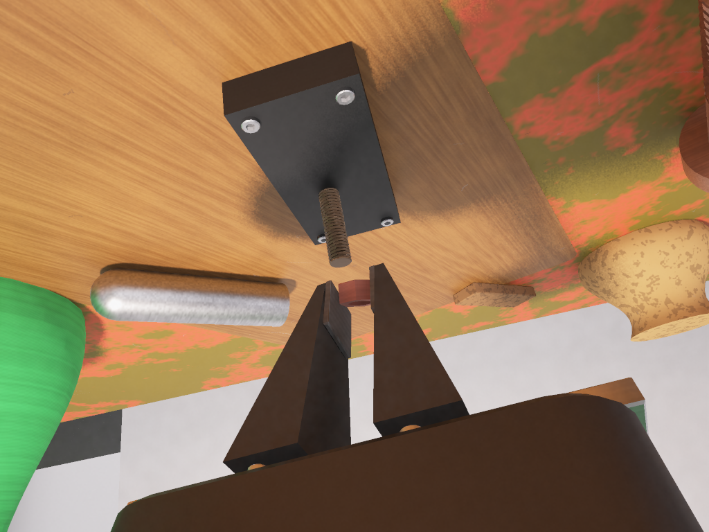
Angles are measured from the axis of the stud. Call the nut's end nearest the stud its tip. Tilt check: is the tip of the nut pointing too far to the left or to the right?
right
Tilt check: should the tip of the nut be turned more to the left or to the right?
left
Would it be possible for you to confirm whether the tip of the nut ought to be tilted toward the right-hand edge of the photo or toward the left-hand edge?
It ought to be tilted toward the left-hand edge.
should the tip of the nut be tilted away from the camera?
yes
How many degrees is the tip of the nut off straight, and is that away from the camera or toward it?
11°, toward the camera
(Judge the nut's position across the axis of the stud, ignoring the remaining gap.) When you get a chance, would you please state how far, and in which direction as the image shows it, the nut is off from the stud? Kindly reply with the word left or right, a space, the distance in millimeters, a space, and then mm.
right 4.8 mm
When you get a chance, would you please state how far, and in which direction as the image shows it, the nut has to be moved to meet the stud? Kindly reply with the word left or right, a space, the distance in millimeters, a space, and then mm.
left 4.8 mm
